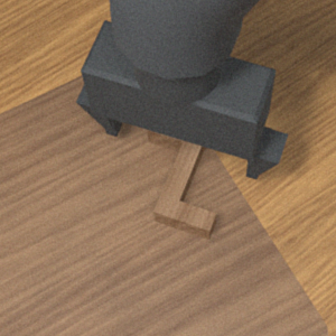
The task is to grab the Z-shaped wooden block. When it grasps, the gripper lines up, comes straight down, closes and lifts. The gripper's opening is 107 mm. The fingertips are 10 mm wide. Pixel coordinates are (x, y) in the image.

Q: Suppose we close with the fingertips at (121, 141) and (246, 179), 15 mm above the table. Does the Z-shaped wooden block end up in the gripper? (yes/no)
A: yes
